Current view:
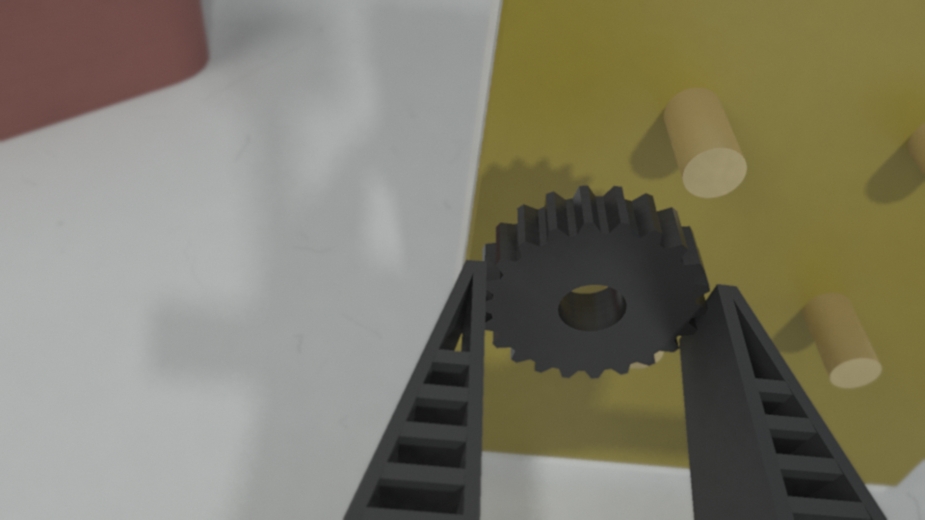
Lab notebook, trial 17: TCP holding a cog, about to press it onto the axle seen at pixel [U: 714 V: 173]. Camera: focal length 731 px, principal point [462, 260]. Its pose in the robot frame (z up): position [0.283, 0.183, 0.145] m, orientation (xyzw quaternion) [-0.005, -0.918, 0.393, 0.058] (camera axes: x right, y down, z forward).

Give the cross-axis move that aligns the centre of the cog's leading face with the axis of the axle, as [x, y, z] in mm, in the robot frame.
[-16.8, 1.5, 11.6]
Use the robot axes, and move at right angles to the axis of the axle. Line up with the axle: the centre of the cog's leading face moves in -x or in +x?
-x
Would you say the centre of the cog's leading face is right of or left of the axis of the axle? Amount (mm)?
left, 20.2 mm
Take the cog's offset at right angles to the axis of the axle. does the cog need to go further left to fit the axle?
no
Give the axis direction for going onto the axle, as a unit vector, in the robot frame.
[-0.09, -1.00, 0.00]
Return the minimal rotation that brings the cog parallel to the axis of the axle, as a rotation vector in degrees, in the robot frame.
[0, 0, 0]
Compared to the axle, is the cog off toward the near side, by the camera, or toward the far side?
Toward the far side, 3.2 mm.
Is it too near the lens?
No
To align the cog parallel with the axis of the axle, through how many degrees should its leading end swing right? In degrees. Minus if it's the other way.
0
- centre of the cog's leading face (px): [587, 271]
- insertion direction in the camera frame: [0.03, -0.69, 0.73]
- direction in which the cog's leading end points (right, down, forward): [0.03, -0.69, 0.73]
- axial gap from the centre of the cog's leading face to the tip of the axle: 10.5 mm
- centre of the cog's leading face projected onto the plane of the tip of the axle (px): [581, 223]
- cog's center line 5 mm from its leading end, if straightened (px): [590, 296]
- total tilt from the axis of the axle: 0°
